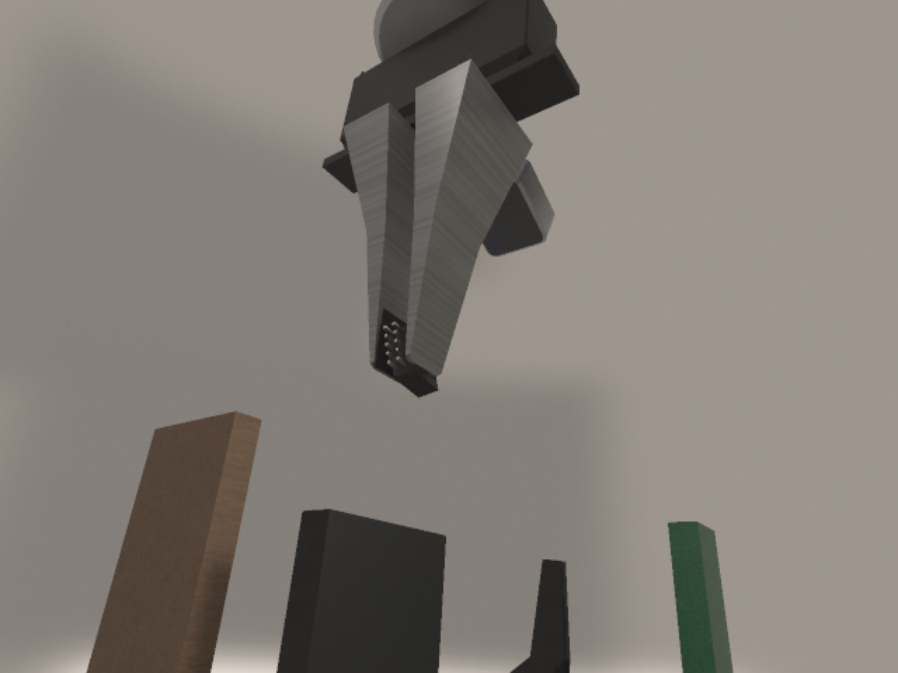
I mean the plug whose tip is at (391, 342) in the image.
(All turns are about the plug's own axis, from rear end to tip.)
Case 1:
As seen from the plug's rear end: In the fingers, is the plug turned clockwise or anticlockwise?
Clockwise
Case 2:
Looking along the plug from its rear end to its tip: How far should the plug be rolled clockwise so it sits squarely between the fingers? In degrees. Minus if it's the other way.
-16.4
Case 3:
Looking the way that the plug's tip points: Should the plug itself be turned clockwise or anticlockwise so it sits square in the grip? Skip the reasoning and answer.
Anticlockwise
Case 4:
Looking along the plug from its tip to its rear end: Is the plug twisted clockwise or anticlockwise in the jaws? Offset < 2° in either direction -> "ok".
Anticlockwise
